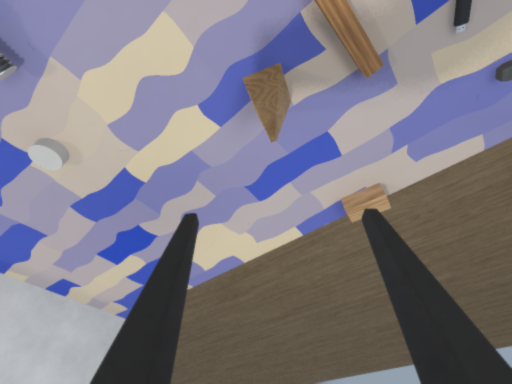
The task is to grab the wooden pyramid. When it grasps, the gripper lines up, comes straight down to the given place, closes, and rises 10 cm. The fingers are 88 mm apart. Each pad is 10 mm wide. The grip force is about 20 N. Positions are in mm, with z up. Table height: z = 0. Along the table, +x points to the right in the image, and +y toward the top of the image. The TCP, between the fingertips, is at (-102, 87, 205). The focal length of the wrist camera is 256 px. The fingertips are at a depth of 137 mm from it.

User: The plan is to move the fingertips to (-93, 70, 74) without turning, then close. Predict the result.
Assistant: It slips out as the fingers close.

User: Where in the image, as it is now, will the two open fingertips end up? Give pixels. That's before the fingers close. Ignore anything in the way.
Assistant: (232, 129) and (323, 126)
